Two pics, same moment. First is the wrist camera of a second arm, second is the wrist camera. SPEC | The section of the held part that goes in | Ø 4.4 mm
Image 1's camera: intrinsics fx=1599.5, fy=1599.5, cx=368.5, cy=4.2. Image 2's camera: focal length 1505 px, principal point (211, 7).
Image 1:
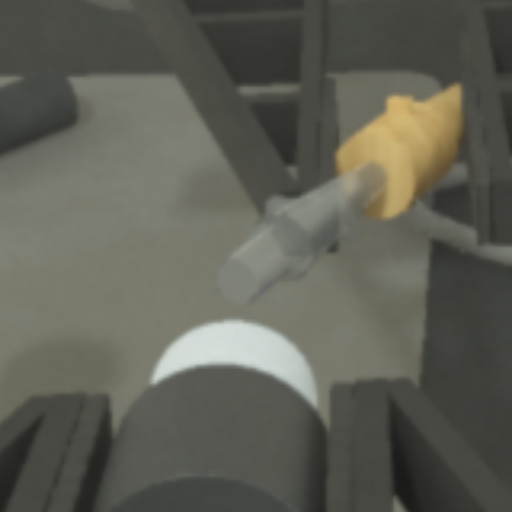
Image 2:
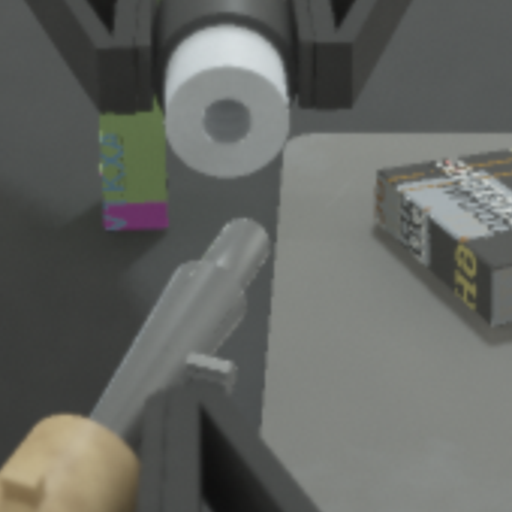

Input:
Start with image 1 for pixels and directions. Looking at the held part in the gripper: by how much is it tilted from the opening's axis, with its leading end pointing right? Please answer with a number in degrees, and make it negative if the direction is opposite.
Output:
-24
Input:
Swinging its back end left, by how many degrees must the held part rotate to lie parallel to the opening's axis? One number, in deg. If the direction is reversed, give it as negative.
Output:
+24
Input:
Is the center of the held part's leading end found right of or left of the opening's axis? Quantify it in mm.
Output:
left, 1 mm
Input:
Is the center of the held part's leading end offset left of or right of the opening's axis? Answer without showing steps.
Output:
left
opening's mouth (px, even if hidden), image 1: (233, 398)
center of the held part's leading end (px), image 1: (237, 281)
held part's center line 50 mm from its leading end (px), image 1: (440, 125)
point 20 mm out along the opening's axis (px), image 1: (251, 287)
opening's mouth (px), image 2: (227, 122)
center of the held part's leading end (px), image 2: (247, 239)
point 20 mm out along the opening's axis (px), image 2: (232, 228)
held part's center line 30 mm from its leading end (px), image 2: (88, 467)
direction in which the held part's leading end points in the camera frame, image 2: [0.39, -0.40, 0.83]
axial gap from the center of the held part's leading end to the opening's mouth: 22 mm
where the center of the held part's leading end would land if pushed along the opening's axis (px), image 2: (240, 122)
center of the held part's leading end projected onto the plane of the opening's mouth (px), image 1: (216, 399)
